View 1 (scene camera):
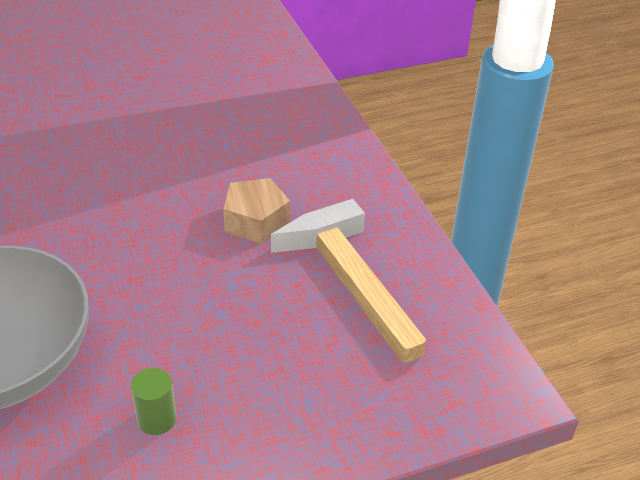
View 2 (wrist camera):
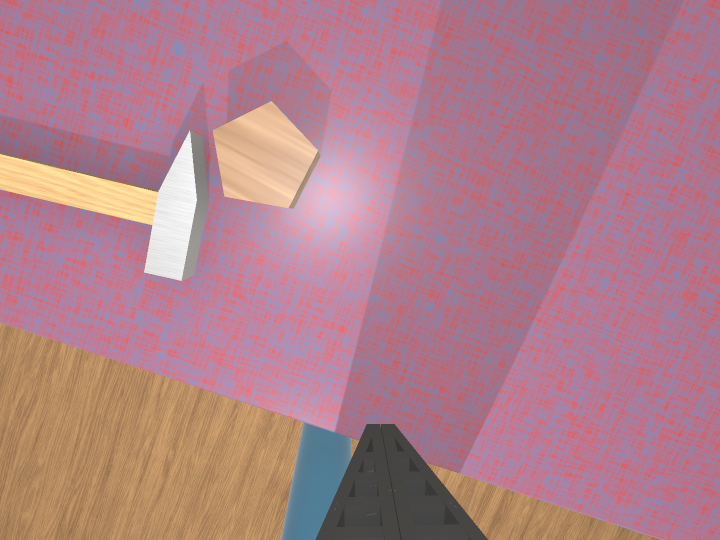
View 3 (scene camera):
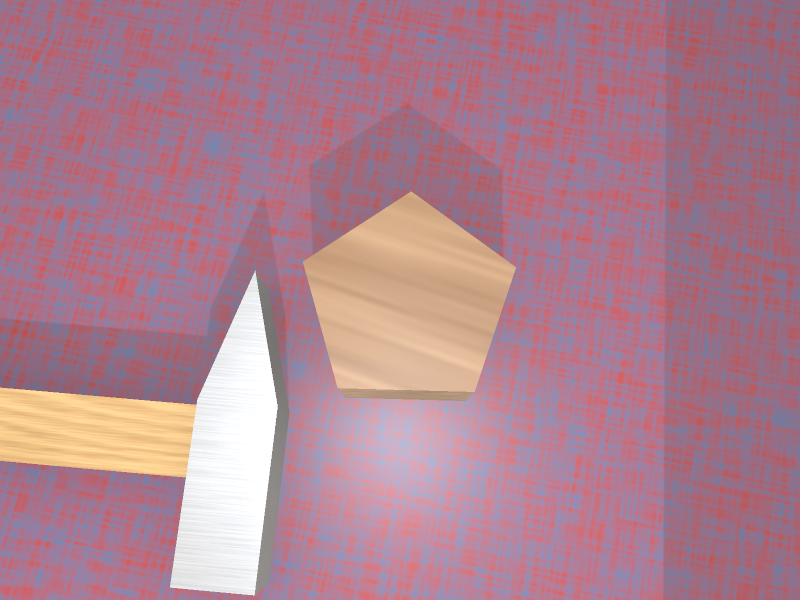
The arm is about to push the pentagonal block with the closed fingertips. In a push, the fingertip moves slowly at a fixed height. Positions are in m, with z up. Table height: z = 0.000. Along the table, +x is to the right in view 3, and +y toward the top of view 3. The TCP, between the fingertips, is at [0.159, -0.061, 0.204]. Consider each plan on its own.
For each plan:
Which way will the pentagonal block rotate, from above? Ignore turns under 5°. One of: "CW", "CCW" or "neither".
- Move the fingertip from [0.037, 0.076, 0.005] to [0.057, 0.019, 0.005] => CCW
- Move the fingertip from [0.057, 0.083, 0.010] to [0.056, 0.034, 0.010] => CCW
